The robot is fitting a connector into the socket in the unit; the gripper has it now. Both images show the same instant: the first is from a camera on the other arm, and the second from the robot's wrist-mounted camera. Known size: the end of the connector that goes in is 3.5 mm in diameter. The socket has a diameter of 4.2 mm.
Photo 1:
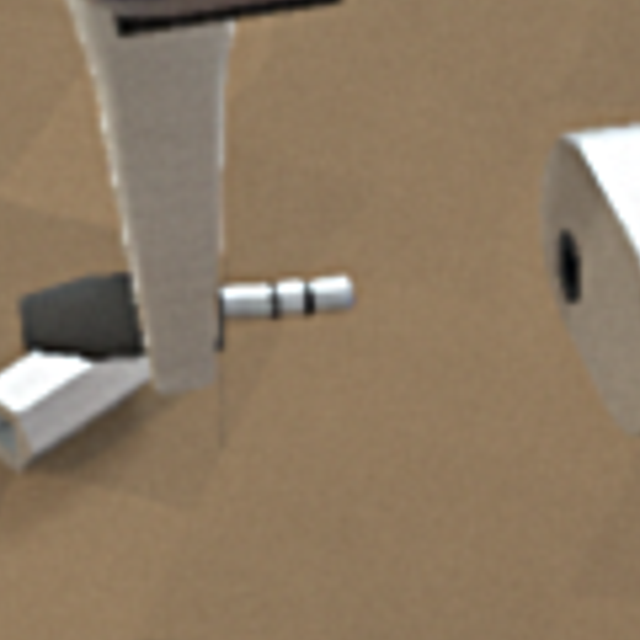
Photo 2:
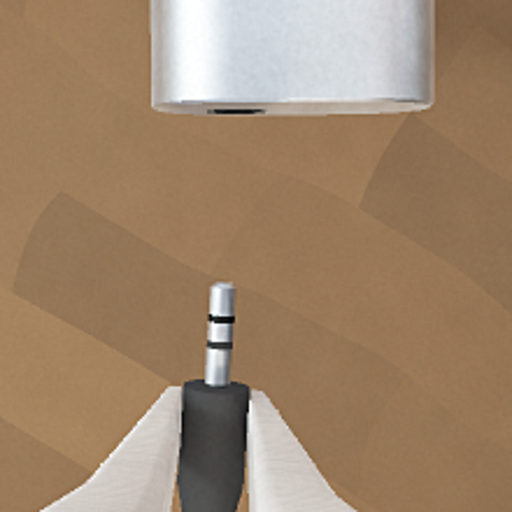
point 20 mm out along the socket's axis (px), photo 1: (382, 291)
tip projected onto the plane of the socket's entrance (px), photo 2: (222, 112)

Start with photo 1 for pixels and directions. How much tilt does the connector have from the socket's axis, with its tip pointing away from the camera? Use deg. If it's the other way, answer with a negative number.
-3.9
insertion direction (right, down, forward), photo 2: [-0.01, -1.00, -0.04]

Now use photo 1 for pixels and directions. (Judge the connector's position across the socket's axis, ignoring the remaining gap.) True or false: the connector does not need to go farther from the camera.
True

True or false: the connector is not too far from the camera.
False
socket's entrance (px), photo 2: (236, 111)
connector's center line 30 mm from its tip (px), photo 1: (64, 321)
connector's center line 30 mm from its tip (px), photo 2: (209, 502)
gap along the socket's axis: 23 mm
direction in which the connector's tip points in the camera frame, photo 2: [0.07, -1.00, -0.06]
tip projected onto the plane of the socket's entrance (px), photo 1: (561, 268)
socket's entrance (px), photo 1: (569, 267)

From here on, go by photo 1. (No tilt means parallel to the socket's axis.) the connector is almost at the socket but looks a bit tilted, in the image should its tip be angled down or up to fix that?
its tip should be angled up.
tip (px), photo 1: (351, 295)
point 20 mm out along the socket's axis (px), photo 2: (237, 263)
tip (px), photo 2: (224, 283)
